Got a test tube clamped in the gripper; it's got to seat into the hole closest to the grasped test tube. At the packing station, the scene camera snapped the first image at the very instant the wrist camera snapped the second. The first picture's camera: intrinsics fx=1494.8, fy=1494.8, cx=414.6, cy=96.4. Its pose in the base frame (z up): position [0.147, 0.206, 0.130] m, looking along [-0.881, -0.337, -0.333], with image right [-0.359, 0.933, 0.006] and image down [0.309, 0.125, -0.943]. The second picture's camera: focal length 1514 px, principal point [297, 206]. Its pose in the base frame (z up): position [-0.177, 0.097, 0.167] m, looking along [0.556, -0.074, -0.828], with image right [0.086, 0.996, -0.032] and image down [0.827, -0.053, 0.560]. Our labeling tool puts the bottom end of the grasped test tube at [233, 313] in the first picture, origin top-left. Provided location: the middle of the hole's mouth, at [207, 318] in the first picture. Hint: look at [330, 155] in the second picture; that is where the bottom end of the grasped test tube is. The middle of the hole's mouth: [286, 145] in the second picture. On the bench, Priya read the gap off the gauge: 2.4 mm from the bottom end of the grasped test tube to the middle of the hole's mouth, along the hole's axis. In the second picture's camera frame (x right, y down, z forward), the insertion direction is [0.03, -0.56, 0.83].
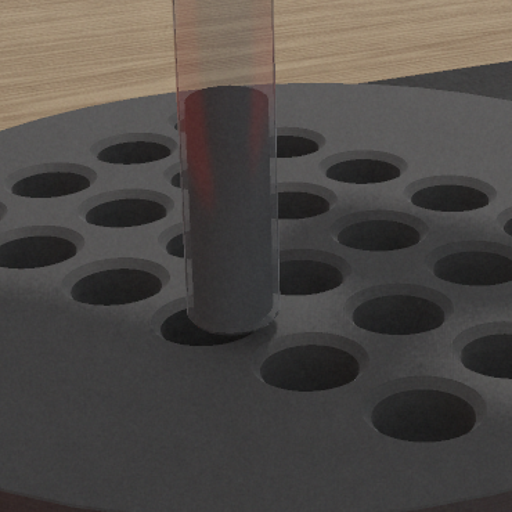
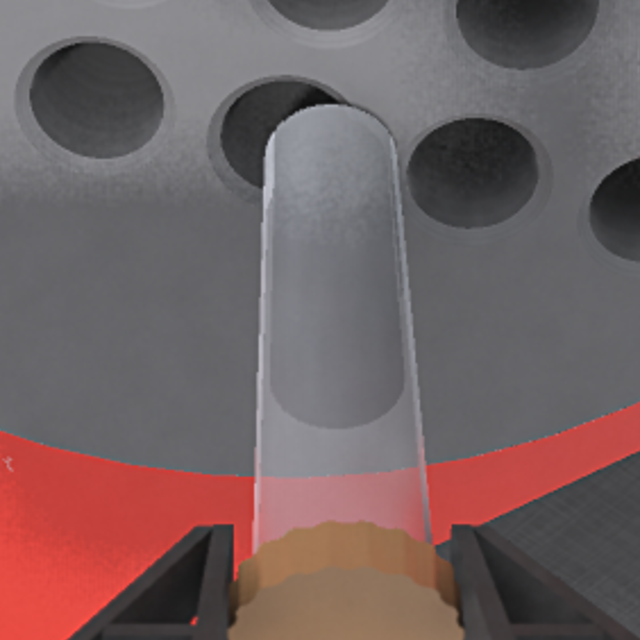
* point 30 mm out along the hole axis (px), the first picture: [201, 170]
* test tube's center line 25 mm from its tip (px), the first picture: [229, 192]
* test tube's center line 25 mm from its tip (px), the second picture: [334, 277]
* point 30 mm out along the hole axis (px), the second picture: [276, 282]
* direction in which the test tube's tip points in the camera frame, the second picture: [0.00, -0.60, 0.80]
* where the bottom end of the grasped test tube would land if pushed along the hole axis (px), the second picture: [330, 145]
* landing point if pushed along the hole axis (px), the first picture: [234, 325]

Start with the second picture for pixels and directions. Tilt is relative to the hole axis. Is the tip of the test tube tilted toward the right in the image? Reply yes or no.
no

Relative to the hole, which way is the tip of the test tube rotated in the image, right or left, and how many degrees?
Left, 1.9 degrees

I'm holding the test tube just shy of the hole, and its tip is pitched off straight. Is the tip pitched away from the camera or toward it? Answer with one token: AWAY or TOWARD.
TOWARD
